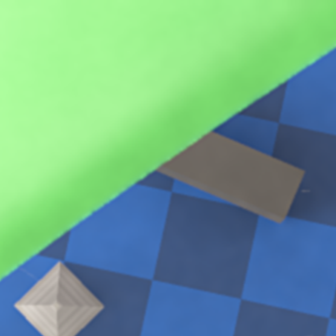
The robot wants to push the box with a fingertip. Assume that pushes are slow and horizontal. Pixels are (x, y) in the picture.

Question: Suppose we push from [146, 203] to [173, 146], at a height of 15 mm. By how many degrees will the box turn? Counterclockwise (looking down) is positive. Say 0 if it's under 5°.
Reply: -24

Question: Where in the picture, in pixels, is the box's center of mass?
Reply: [226, 169]

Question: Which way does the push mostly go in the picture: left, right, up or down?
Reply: up
